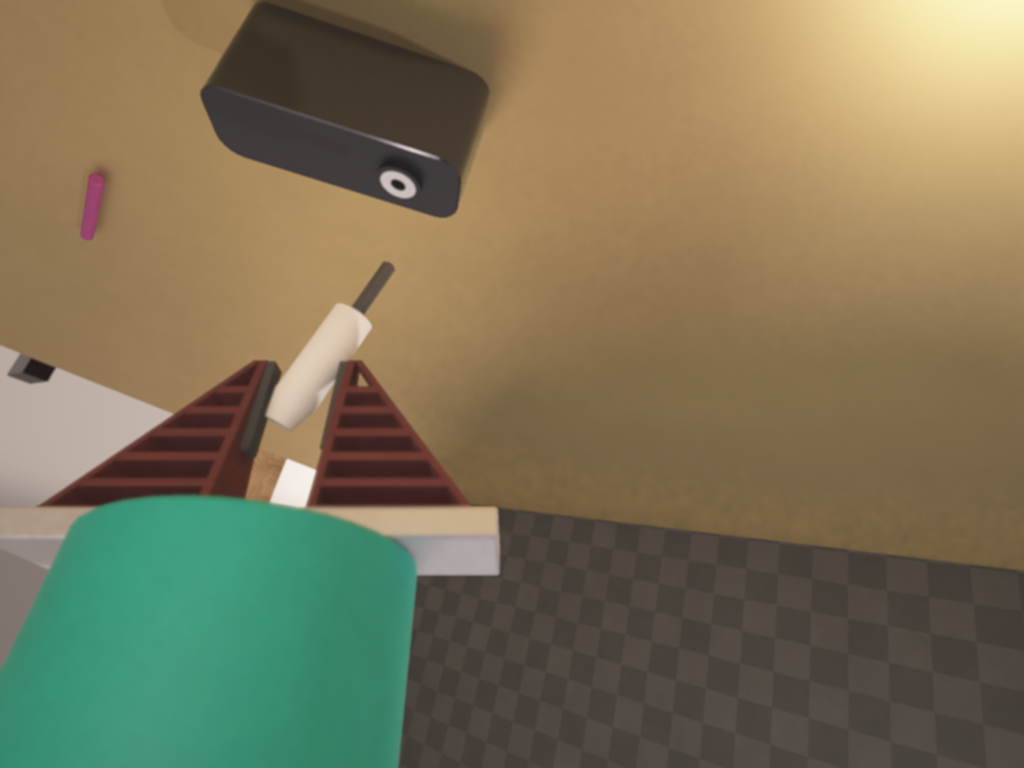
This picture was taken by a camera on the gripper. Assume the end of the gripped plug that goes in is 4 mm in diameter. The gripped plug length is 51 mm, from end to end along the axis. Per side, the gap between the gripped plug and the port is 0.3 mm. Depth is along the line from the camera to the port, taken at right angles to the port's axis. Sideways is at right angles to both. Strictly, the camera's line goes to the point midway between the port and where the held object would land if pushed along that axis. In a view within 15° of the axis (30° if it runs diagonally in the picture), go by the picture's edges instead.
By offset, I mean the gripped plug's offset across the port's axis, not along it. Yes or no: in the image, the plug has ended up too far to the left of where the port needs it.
No

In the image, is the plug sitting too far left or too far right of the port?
Right

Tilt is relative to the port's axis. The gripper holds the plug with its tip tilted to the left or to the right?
The tip is tilted to the right.

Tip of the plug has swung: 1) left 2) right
2

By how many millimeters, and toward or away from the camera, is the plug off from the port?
2.9 mm toward the camera.
